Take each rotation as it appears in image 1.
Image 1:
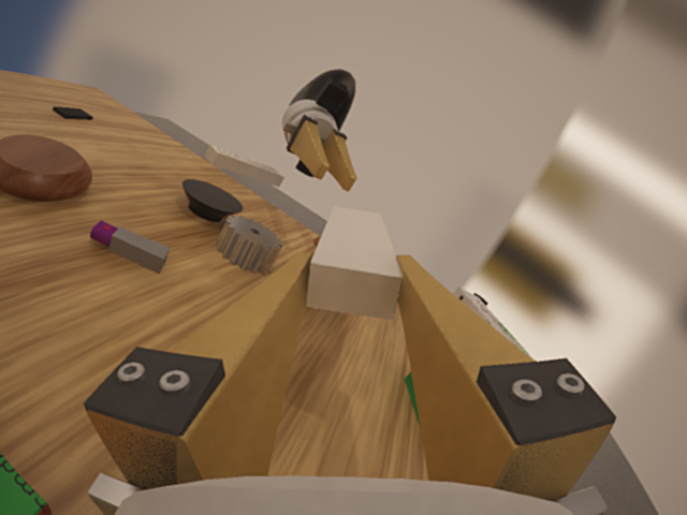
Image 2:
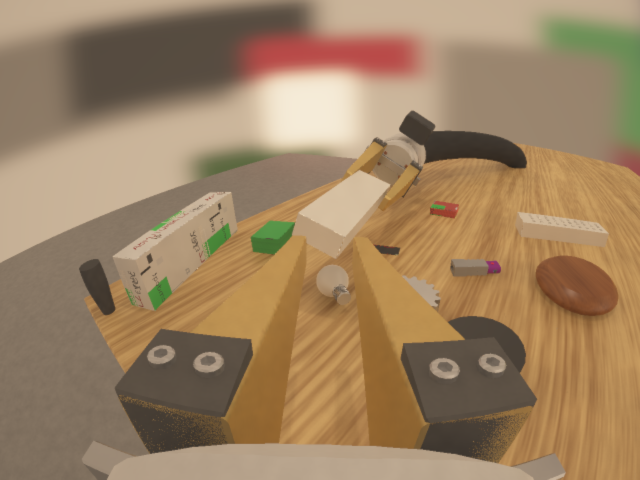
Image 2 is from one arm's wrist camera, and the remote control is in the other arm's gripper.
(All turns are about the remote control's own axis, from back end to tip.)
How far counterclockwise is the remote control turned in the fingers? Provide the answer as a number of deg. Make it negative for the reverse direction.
-8.3
